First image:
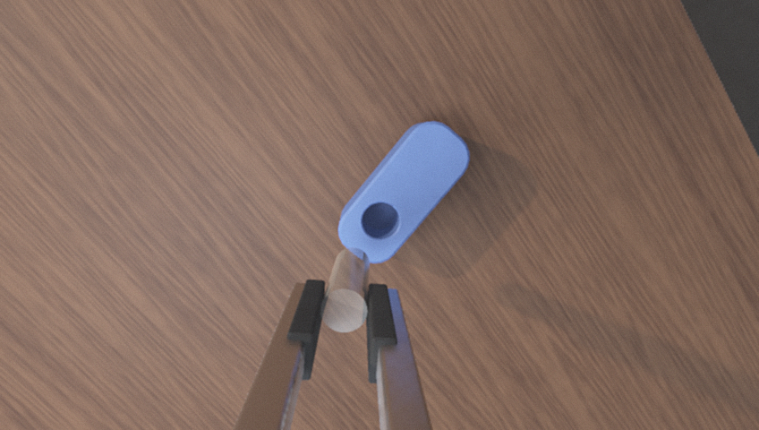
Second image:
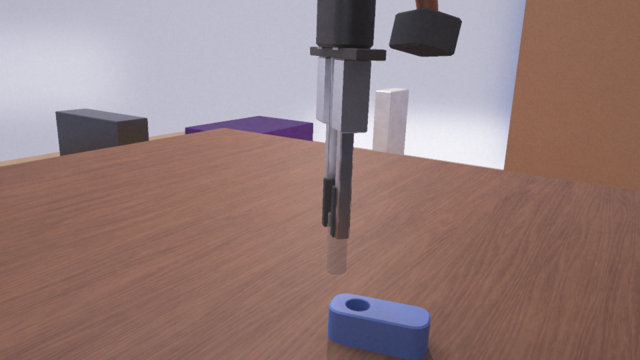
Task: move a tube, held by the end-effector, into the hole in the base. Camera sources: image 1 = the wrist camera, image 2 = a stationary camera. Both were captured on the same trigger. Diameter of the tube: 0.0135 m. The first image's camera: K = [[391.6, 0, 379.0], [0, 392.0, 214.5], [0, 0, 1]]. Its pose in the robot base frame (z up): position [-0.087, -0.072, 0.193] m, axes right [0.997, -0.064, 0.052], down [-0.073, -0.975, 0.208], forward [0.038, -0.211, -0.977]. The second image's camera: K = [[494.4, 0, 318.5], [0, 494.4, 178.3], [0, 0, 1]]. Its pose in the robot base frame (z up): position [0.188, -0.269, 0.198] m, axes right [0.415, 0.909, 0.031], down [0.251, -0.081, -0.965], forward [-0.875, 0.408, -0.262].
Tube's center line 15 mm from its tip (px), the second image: [337, 250]

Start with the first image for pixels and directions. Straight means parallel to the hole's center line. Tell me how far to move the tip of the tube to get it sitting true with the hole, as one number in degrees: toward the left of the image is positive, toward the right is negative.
3°
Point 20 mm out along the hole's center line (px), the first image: [383, 232]

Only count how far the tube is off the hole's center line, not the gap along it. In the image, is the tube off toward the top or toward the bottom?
Bottom

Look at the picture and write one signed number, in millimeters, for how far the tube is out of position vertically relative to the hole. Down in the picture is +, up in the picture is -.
+11.8 mm

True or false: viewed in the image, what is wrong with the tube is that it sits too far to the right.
False
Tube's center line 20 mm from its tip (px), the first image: [349, 282]
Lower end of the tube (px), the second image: [336, 271]
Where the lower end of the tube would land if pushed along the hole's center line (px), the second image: [335, 298]
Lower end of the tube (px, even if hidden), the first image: [352, 263]
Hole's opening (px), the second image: [357, 304]
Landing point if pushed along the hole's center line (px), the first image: [353, 247]
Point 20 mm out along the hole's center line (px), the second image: [359, 278]
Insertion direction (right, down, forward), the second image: [-0.03, 0.96, 0.26]
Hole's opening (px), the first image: [380, 221]
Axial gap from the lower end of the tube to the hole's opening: 21.5 mm

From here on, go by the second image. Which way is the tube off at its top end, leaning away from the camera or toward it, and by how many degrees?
Away from the camera, 2°

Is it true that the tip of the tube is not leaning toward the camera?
No
